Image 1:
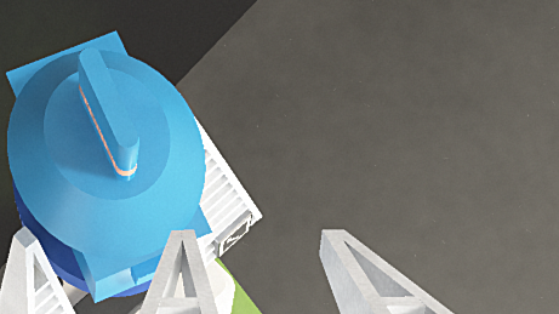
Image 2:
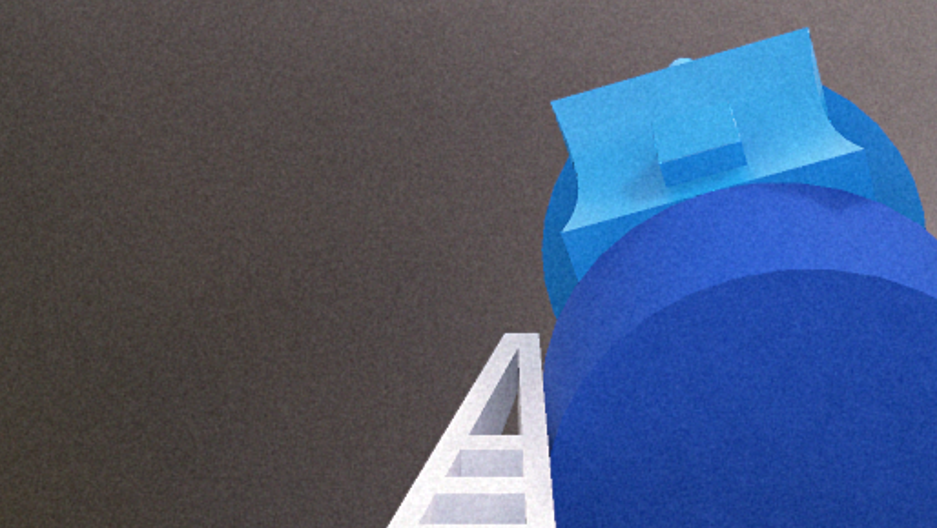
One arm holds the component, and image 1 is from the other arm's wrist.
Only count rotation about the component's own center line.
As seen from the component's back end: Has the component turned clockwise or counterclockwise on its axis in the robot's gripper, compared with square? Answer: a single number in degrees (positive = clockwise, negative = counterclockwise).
-18

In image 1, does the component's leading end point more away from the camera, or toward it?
Toward

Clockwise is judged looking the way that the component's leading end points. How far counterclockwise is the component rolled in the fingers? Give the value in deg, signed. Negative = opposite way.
18
